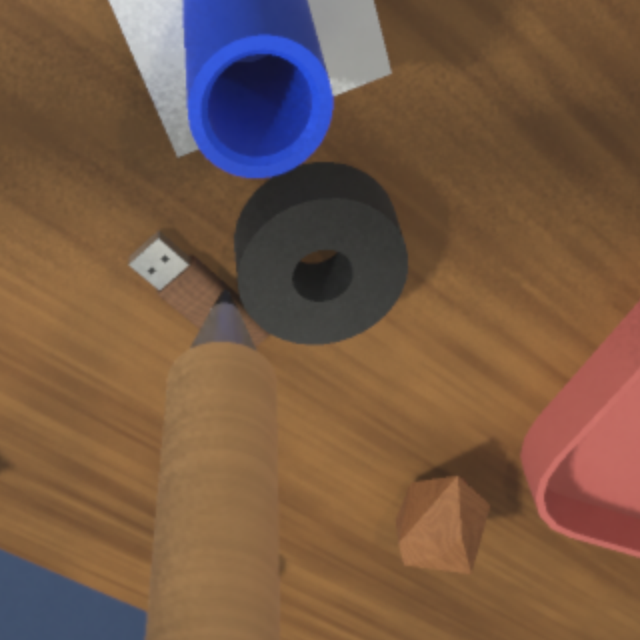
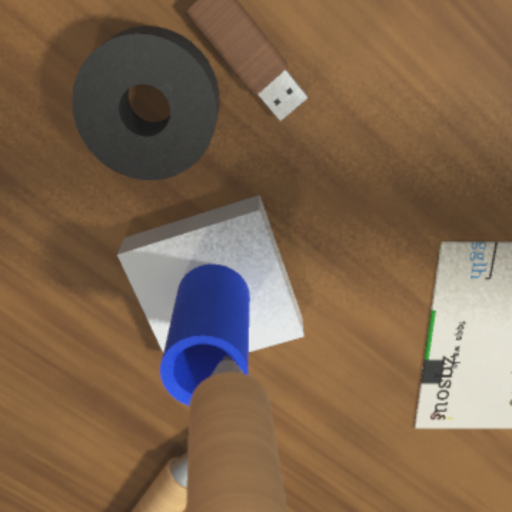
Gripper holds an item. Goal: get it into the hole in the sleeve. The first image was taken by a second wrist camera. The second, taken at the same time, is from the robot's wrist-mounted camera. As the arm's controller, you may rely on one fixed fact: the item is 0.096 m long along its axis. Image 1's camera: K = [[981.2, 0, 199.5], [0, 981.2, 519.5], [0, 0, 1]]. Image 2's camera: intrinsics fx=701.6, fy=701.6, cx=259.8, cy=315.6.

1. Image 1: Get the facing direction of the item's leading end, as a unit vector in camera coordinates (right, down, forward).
[0.04, -0.79, 0.62]

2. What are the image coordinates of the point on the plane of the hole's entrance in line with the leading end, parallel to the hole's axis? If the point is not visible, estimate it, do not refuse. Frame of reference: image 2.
(230, 310)

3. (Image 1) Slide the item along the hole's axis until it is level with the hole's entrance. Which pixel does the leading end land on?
(219, 219)

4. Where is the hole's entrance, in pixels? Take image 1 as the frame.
(260, 110)

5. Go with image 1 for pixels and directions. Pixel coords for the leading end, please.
(225, 294)

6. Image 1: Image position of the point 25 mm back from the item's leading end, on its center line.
(221, 391)

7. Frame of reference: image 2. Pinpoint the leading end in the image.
(226, 358)

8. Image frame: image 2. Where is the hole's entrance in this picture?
(204, 373)

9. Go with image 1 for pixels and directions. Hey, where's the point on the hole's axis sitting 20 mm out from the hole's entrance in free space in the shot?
(268, 164)

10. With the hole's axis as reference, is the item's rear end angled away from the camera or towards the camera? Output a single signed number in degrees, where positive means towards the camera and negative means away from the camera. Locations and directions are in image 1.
-4

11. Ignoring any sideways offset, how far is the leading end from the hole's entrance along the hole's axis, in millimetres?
25.5 mm

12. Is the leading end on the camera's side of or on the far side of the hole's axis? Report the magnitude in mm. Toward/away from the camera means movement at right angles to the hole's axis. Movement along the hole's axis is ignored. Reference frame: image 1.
21.0 mm to the far side

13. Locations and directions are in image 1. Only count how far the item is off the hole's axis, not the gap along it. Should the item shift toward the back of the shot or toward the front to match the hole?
Toward the front

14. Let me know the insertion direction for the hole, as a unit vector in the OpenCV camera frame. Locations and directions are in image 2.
[0.00, -0.49, 0.87]

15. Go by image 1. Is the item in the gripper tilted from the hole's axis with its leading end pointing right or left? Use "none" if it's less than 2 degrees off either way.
right

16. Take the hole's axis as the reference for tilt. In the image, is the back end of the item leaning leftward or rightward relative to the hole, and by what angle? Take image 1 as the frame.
Leftward, 5°

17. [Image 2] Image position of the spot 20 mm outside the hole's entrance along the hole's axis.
(199, 413)

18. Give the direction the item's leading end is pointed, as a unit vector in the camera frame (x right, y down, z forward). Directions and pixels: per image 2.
[-0.07, -0.42, 0.90]
